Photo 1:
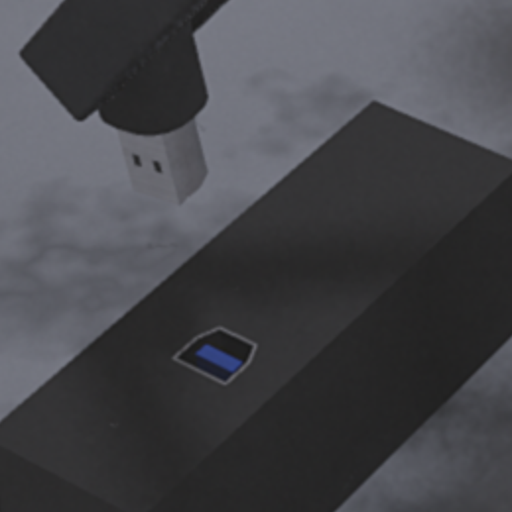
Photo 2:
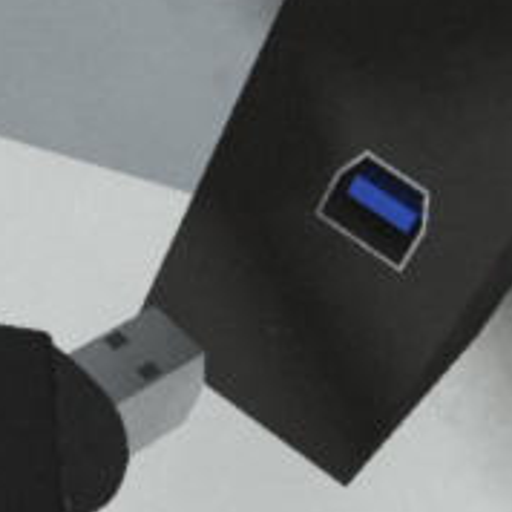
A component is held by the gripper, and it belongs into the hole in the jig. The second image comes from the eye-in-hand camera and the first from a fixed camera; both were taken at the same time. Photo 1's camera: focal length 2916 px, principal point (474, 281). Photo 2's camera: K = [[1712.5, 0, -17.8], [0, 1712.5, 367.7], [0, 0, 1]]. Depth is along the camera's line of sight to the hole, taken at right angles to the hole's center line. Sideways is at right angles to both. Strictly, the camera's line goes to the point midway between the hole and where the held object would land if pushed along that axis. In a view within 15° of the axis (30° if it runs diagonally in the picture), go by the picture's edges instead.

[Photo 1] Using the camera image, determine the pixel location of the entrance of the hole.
(218, 353)

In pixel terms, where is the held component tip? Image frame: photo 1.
(174, 184)

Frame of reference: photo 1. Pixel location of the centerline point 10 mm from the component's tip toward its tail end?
(158, 121)

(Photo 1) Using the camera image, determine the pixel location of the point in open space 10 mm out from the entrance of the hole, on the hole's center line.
(213, 299)

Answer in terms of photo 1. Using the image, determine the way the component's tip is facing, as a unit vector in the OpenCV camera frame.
[0.15, 0.79, 0.59]

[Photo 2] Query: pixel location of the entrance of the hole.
(377, 207)

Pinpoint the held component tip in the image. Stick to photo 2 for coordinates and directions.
(166, 358)

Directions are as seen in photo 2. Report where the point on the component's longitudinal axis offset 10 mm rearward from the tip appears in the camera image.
(80, 409)

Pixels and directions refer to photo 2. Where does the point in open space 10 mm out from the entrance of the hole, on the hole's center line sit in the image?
(324, 257)

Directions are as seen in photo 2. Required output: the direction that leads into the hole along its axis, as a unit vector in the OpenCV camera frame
[0.59, -0.48, 0.64]

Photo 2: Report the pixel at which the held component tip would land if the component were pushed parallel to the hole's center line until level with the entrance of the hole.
(340, 199)

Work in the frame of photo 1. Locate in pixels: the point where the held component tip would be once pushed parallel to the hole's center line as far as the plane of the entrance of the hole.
(193, 351)

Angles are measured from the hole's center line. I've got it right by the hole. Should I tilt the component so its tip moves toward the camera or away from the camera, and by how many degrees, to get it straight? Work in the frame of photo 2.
Tip away from the camera, 3°

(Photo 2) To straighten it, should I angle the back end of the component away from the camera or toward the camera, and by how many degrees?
Toward the camera, 3 degrees

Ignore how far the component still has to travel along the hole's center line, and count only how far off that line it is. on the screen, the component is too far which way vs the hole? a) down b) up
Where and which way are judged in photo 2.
b

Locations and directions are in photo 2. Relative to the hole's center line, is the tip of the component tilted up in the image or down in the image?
down

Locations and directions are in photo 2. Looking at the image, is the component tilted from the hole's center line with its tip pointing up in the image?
no

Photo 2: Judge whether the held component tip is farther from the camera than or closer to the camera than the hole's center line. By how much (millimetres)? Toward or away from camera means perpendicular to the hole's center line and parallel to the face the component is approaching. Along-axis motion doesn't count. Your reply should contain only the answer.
2.3 mm farther

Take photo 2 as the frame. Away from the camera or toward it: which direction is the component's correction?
Toward the camera.

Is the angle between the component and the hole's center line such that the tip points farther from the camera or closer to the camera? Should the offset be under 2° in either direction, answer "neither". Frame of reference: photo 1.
closer
